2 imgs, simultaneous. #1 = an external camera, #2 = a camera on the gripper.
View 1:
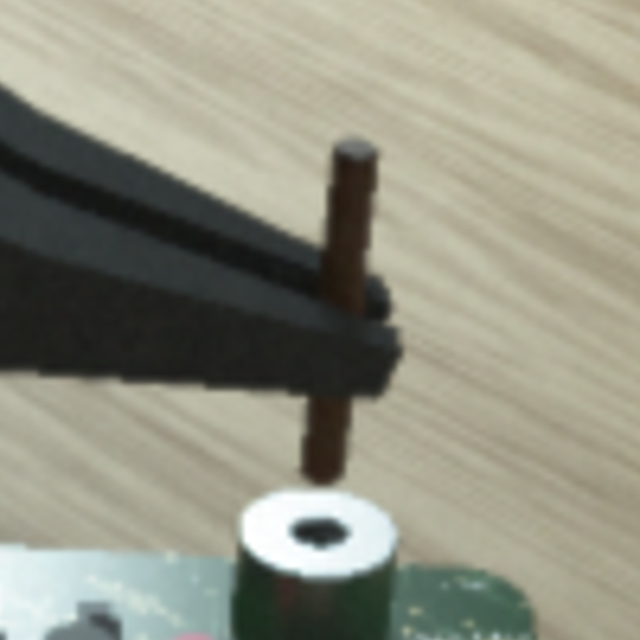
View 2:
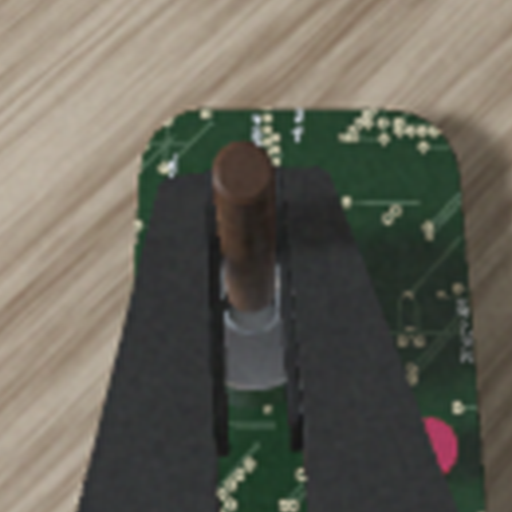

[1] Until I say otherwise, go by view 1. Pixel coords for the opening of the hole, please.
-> (319, 531)
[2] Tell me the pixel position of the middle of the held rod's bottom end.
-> (321, 476)
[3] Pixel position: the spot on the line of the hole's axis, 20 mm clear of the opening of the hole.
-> (336, 366)
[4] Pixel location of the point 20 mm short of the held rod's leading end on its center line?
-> (339, 308)
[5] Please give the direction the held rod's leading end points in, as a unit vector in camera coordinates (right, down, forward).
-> [-0.13, 0.93, 0.34]
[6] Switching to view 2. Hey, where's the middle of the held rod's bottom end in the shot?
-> (250, 287)
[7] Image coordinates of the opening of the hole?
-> (251, 299)
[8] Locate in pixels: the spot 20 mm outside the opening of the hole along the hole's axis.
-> (248, 251)
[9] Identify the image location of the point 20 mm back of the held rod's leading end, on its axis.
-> (247, 235)
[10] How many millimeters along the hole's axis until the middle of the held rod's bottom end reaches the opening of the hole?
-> 6.8 mm
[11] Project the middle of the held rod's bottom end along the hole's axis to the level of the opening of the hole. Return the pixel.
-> (251, 303)
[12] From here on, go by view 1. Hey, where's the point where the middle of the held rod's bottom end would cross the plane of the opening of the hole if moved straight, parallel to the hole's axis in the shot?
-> (316, 531)
